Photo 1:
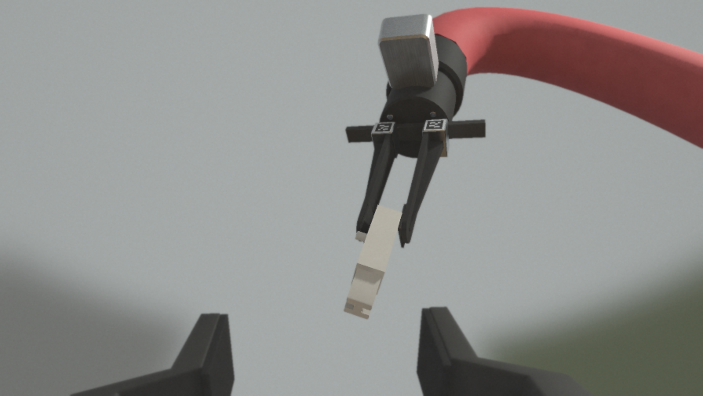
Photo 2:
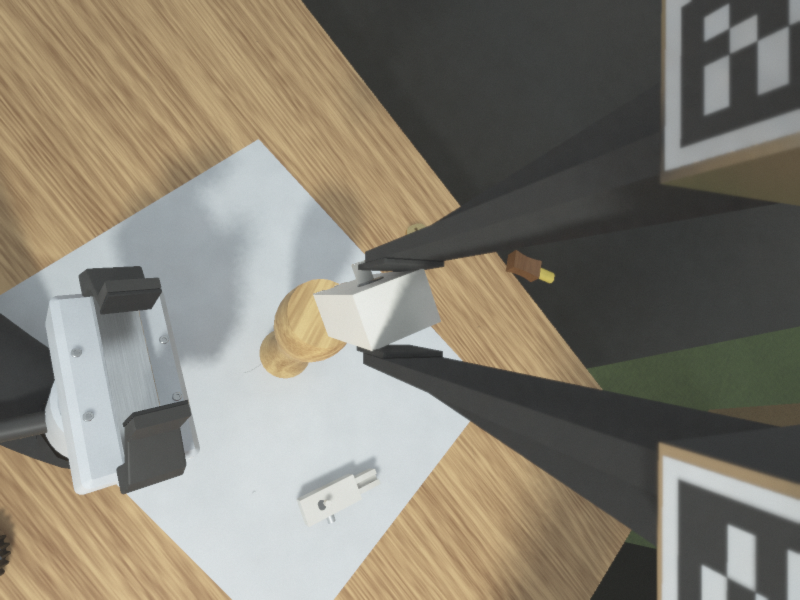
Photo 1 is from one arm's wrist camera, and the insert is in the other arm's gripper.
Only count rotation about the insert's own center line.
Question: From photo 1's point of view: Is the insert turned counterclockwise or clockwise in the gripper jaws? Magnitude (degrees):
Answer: clockwise, 22°
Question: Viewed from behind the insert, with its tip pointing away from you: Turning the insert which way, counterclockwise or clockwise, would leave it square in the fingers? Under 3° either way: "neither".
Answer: clockwise
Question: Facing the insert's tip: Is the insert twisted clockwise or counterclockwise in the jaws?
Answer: clockwise
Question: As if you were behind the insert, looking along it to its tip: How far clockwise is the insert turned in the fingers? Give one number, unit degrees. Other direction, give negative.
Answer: -22
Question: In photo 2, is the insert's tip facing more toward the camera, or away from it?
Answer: away
